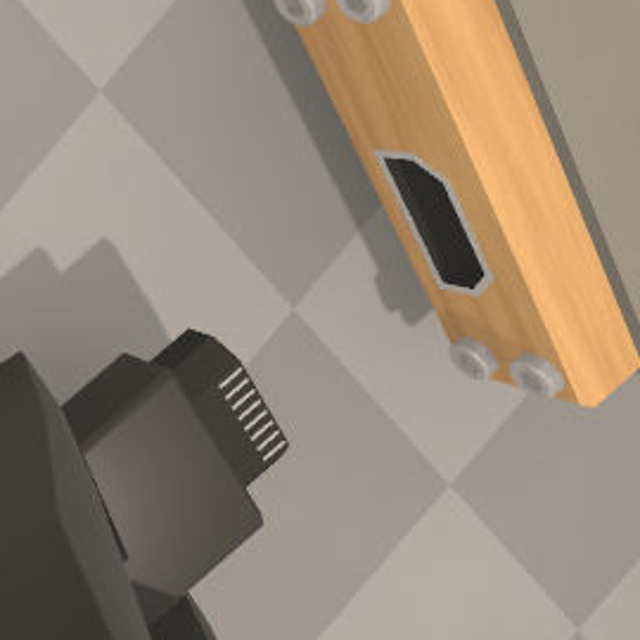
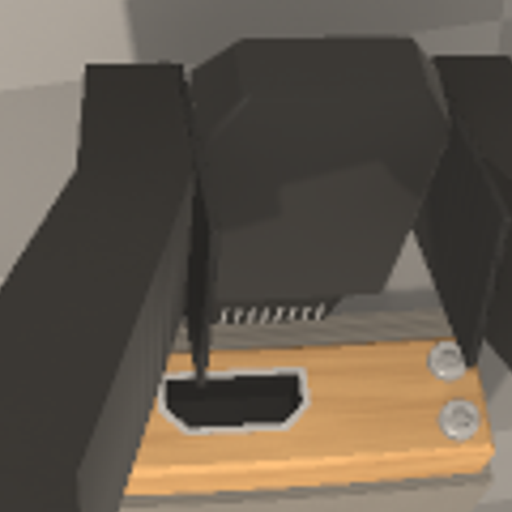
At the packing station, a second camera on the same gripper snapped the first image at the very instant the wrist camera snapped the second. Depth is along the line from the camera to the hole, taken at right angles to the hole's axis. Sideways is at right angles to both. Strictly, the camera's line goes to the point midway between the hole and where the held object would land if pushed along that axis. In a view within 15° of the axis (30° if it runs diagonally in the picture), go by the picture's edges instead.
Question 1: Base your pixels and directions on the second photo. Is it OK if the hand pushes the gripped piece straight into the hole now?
Yes. It's lined up and straight, so push it straight in.
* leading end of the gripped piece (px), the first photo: [245, 394]
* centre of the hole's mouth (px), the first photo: [438, 225]
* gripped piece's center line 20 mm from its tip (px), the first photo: [126, 498]
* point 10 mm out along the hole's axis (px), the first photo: [379, 276]
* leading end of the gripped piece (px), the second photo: [265, 295]
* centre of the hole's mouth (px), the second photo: [234, 401]
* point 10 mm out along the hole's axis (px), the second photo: [243, 372]
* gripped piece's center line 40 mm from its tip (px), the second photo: [318, 112]
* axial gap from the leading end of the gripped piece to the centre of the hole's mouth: 32.9 mm
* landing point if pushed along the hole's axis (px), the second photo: [233, 401]
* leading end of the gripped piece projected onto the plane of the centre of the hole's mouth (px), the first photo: [438, 226]
